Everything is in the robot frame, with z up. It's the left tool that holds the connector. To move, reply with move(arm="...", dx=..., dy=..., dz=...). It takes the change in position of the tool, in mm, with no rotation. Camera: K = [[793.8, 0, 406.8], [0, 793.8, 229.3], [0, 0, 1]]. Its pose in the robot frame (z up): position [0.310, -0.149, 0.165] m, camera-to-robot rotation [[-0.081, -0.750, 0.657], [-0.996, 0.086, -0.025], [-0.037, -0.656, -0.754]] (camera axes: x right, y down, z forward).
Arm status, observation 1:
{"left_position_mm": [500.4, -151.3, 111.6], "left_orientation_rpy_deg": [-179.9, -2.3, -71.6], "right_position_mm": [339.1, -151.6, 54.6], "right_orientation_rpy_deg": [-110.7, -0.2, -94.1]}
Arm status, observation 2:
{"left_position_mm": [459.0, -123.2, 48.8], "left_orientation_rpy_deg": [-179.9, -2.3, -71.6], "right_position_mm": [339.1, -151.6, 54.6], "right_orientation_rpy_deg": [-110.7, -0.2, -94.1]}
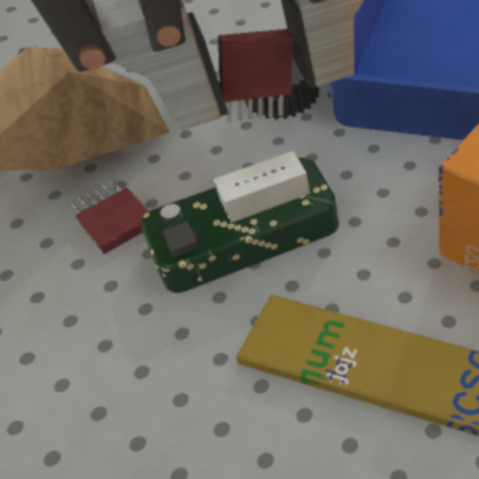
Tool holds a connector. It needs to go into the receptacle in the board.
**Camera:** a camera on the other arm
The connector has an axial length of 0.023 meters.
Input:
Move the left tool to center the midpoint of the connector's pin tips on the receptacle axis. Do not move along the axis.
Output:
move(arm="left", dx=0.3, dy=2.4, dz=0.0)
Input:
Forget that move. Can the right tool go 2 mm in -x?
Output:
move(arm="right", dx=-2.0, dy=0.0, dz=0.0)
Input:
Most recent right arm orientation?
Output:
[-110.7, -0.2, -94.1]
